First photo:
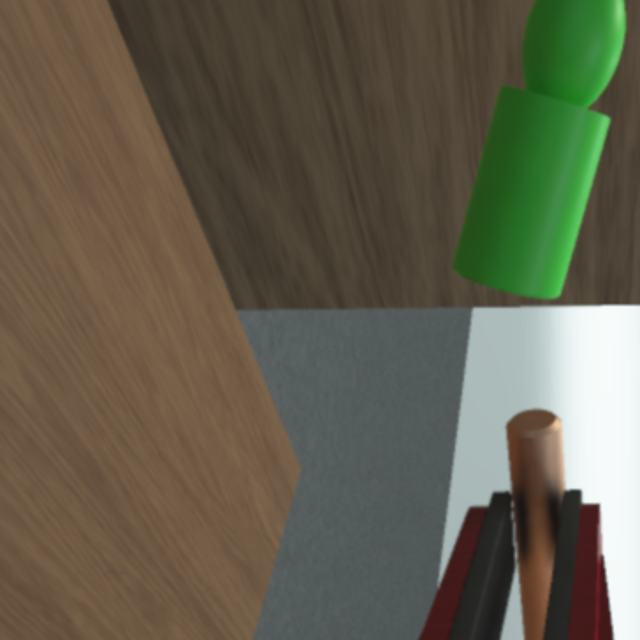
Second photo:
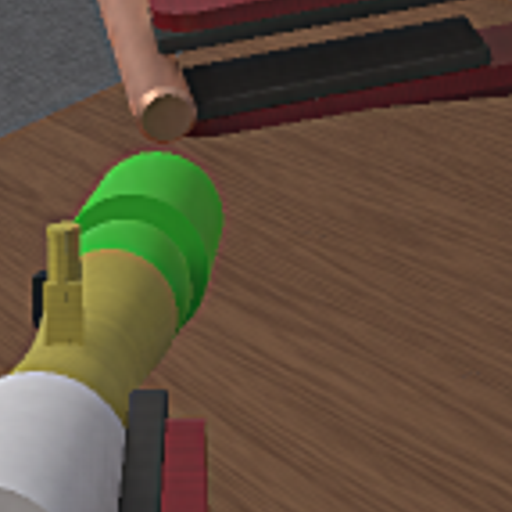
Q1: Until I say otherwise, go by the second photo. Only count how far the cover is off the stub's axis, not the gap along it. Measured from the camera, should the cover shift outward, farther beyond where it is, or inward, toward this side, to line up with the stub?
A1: Inward
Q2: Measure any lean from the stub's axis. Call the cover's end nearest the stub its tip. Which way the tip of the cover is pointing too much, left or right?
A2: It points too much to the right.
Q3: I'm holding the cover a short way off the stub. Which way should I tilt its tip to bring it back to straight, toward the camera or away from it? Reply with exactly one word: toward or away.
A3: toward
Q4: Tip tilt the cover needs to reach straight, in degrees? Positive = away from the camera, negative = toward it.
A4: -20°
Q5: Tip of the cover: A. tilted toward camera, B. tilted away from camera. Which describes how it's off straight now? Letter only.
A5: B
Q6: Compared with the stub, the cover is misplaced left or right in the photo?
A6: Left
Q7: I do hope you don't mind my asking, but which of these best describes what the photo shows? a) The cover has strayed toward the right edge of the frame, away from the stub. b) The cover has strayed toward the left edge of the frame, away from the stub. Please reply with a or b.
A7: b
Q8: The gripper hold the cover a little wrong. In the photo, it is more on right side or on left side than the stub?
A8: Left side
